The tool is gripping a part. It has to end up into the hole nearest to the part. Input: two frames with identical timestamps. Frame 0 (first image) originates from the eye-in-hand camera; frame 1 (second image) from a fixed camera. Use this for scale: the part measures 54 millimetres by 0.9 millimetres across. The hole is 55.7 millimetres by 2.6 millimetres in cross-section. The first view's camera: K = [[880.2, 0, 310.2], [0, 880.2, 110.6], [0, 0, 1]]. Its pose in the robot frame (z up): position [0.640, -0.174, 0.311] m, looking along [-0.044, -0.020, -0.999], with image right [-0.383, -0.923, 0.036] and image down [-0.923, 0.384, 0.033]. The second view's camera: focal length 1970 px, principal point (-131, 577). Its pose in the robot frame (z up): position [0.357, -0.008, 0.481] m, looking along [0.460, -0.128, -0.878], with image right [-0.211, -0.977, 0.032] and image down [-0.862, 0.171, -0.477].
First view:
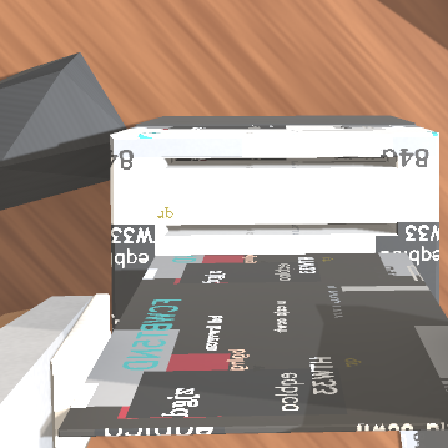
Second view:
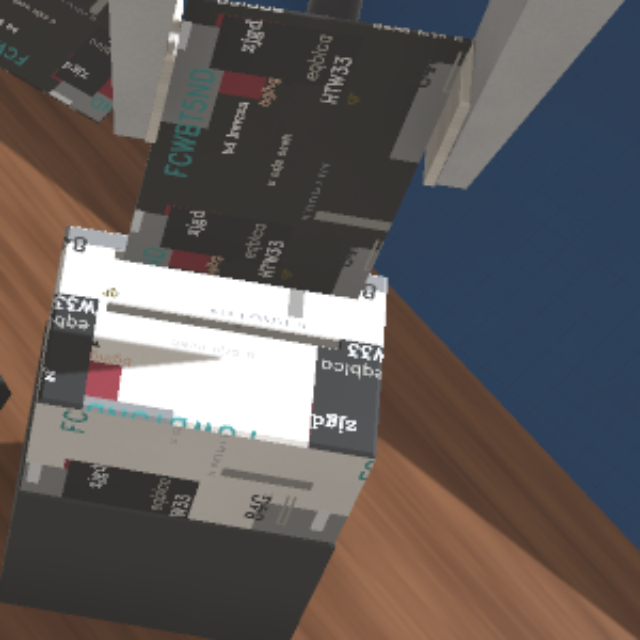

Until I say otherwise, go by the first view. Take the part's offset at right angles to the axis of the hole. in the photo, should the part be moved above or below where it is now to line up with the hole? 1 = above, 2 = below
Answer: 1
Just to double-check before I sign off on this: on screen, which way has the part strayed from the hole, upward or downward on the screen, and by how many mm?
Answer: Downward, 2.1 mm
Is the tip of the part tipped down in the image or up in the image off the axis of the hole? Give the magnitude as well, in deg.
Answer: 2° up
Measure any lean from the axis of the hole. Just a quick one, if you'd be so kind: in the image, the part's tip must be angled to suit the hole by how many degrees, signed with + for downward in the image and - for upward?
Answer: +2°
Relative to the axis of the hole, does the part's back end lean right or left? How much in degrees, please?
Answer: 0°
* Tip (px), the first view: (281, 255)
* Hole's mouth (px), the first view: (280, 229)
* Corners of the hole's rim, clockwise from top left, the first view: (163, 225), (396, 223), (396, 234), (163, 236)
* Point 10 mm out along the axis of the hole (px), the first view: (280, 237)
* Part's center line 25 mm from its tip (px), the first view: (282, 287)
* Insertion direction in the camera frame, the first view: [-0.04, -0.03, 1.00]
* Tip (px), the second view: (240, 279)
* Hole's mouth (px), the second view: (222, 325)
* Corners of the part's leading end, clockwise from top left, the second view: (129, 259), (351, 295), (351, 299), (128, 262)
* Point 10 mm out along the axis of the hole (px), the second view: (230, 299)
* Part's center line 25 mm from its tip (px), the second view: (262, 212)
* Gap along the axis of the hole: 20.8 mm
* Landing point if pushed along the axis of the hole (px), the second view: (222, 332)
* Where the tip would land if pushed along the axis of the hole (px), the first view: (281, 238)
